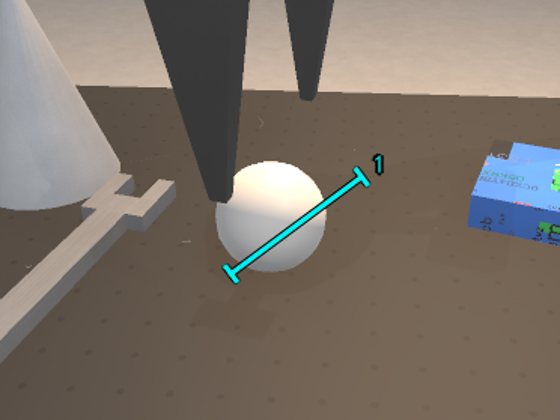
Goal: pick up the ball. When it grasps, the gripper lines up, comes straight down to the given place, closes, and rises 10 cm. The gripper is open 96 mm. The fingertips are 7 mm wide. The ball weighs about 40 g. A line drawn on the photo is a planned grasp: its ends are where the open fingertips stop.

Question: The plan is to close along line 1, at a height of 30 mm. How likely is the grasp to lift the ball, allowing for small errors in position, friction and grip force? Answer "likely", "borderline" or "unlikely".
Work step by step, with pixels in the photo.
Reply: Open fingertips: (231, 273) and (361, 176)
Way in: clear.
The fingers overlap it by 16 mm from their tips.
They meet a corner or a slope.
That's too steep for friction to hold.
Answer: unlikely
